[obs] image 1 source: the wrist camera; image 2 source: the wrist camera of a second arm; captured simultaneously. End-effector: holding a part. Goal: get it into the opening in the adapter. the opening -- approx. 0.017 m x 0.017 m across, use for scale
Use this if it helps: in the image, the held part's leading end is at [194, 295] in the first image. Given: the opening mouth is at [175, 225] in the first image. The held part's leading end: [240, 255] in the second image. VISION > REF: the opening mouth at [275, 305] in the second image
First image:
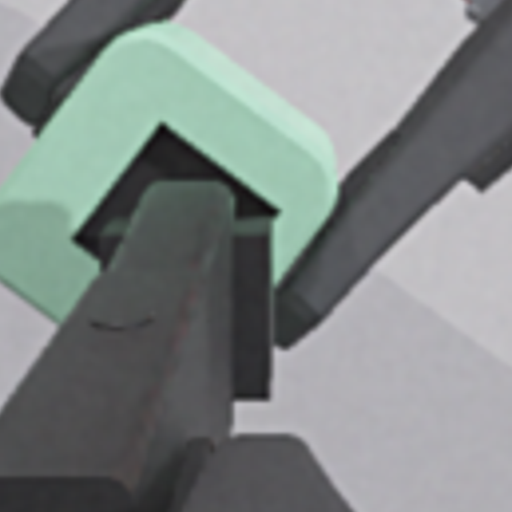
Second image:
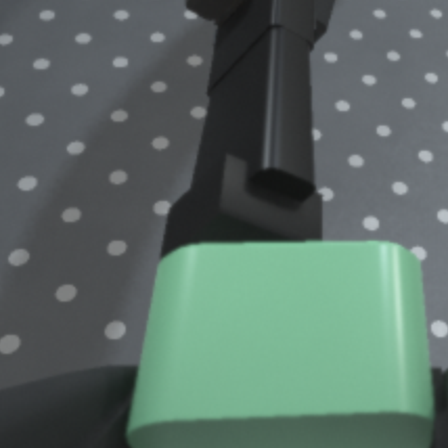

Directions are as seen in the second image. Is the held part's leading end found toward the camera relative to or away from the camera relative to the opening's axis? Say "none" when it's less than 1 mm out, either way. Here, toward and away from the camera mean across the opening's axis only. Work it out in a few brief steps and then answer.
The second image: tip at [240, 255], opening at [275, 305]
The first image: tip at [194, 295], opening at [175, 225]
Let g be the gap along the axis, d the offset away from the second image's camera, and s the offset to the right in the second image
s ≈ -5.3 mm
In the second image it looks 6.7 mm out along the axis: 0.89 g - 0.45 d - 0.01 s = 6.7
In the first image it looks 5.5 mm out along the axis: 0.22 g + 0.98 d - 0.04 s = 5.5
Solving: g = 9.2 mm, d = 3.3 mm
Answer: Away
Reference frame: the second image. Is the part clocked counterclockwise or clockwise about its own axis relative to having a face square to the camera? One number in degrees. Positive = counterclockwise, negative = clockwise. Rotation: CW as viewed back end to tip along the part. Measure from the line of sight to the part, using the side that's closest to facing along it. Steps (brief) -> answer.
Across its tip, its midline runs from [190, 238] to [286, 271]
Square to the camera, that would run from [183, 252] to [295, 258]
So it's rolled about 29° counterclockwise
Answer: 29
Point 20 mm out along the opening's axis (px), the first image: [154, 265]
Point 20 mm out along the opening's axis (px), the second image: [282, 182]
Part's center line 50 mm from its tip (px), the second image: [263, 24]
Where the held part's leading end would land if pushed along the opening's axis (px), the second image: [234, 315]
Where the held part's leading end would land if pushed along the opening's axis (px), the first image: [201, 275]
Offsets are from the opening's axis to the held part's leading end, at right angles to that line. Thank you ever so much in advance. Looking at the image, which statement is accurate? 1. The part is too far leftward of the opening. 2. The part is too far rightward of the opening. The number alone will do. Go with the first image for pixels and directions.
2
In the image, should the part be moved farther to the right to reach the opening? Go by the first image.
No
